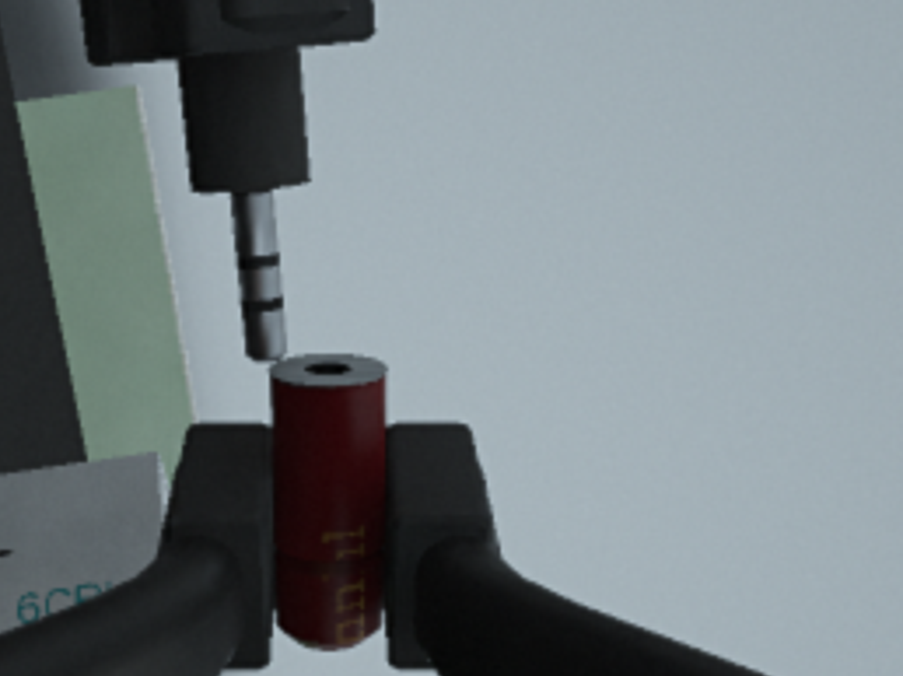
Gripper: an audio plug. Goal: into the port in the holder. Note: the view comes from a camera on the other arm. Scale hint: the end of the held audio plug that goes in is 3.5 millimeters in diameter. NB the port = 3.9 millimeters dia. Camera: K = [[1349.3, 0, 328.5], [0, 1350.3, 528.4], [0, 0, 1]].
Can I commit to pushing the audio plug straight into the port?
No. Swing the audio plug's back end 4.2 deg right and 3.5 deg toward the camera, pivoting on its leading end. Shift the audio plug 5.0 mm right and 2.4 mm toward the camera. Then push it straight in.
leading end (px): (267, 359)
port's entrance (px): (328, 369)
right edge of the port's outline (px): (351, 369)
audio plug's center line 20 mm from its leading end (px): (243, 107)
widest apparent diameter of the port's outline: 47 px
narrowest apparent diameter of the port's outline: 13 px
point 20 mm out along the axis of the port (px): (326, 113)
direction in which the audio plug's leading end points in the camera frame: [0.08, 0.94, 0.32]
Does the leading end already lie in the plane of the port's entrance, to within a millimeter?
yes
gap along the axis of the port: 0.3 mm
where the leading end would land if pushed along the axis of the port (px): (267, 362)
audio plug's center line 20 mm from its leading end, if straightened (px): (261, 107)
